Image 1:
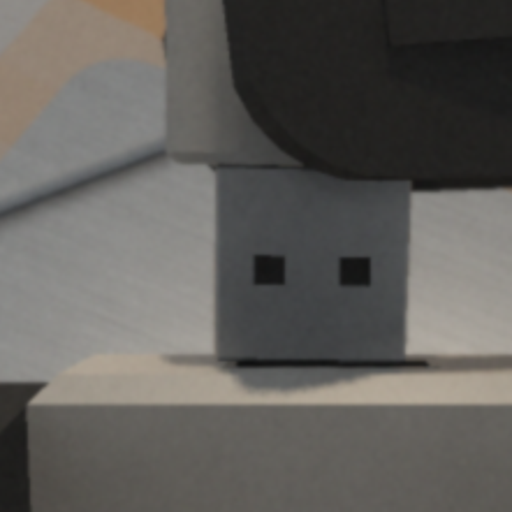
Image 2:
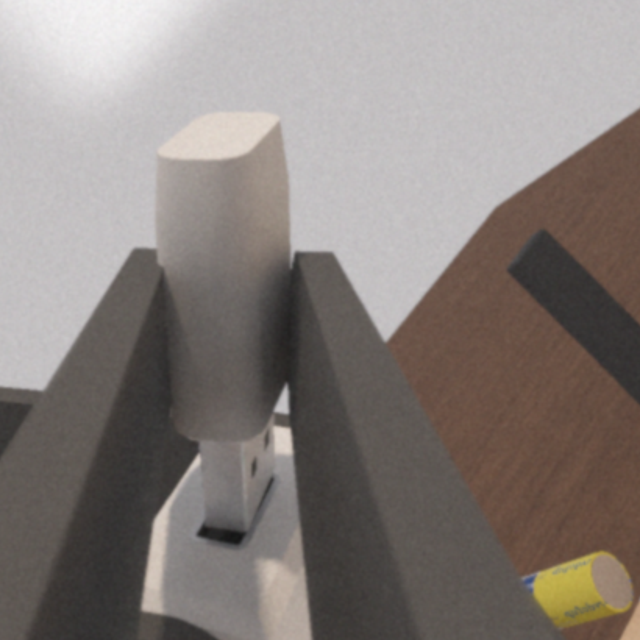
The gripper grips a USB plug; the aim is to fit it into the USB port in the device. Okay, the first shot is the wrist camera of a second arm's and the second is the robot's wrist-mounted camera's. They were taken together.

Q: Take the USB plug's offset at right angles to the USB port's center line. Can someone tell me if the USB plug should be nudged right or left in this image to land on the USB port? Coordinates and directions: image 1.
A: It should be nudged right.

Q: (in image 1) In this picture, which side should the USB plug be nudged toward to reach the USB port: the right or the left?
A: It should be nudged toward the right.

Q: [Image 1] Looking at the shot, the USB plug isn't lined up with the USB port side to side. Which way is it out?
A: Left

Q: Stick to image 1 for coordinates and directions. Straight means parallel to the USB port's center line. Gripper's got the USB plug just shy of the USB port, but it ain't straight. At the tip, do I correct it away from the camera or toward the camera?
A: Toward
